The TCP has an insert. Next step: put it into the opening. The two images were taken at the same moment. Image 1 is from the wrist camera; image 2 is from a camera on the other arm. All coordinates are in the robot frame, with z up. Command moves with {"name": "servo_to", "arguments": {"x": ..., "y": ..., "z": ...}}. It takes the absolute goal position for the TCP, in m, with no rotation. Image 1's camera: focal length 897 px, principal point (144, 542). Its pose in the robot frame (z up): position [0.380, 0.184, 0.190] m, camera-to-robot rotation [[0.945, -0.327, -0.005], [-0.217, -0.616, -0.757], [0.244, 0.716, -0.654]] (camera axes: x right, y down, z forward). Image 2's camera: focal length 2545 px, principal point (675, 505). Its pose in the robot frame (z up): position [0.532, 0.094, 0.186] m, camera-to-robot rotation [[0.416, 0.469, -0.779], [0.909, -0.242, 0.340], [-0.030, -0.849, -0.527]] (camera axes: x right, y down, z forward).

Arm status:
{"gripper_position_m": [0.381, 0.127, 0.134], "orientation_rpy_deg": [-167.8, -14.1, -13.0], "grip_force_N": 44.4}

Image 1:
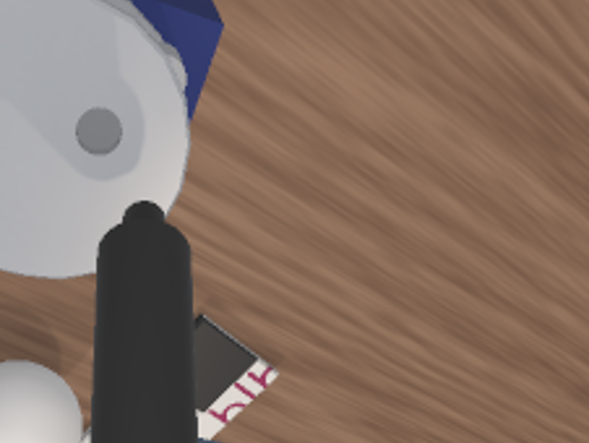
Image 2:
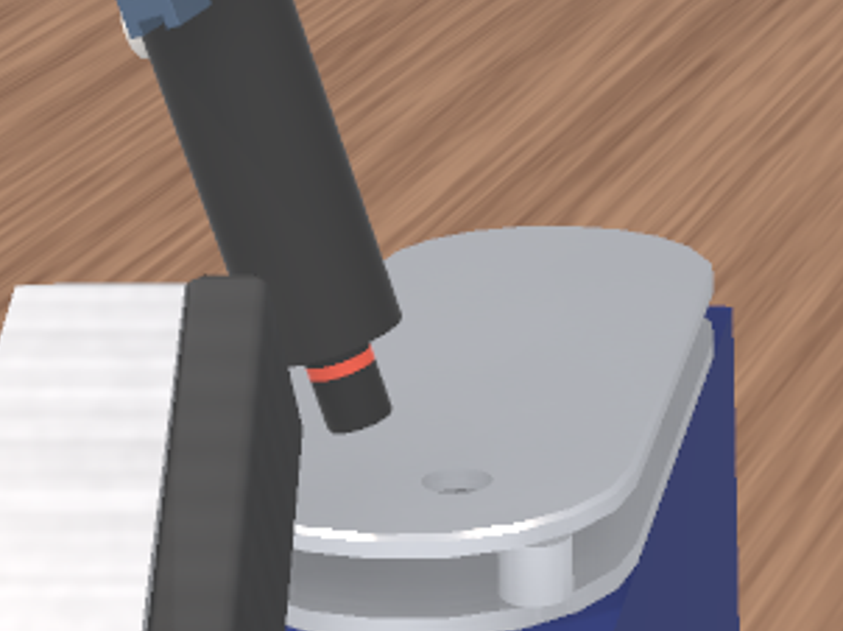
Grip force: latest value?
44.4 N
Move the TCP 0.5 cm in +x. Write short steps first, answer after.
Now at [0.381, 0.127, 0.134]
Move by [0.005, 0.000, 0.000]
x: 0.381 + 0.005 = 0.386
y: 0.127 + 0.000 = 0.127
z: 0.134 + 0.000 = 0.134
=> {"name": "servo_to", "arguments": {"x": 0.386, "y": 0.127, "z": 0.134}}
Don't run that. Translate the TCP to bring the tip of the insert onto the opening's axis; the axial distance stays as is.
{"name": "servo_to", "arguments": {"x": 0.378, "y": 0.134, "z": 0.133}}
